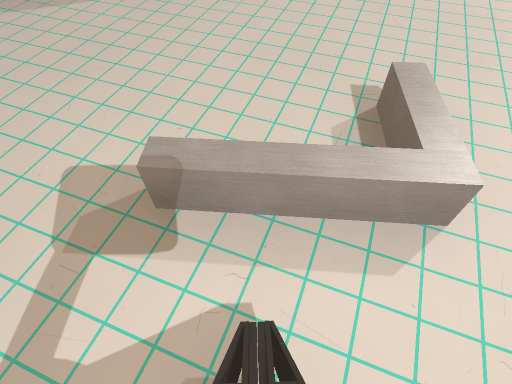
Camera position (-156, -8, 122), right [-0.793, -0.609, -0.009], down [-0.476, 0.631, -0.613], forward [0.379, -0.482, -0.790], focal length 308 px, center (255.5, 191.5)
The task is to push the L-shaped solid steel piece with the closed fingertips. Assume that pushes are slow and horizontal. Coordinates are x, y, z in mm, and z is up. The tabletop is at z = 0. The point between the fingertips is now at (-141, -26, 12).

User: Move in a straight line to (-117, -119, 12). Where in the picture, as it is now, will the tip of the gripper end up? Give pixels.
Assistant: (332, 149)

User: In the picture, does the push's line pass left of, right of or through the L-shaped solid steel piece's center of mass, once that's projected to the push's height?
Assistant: Left of it

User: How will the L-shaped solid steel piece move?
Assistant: It slides, and turns clockwise by about 5° (seen from above).
